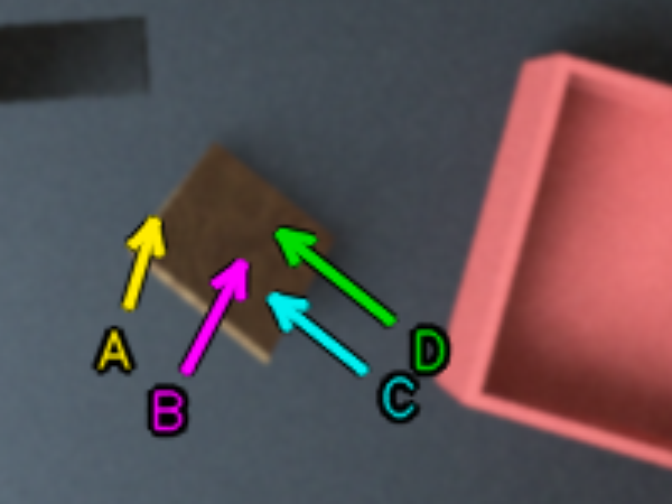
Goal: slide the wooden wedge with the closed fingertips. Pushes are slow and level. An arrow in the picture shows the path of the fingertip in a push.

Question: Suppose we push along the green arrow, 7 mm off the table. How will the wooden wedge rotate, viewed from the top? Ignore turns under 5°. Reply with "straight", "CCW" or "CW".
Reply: CCW
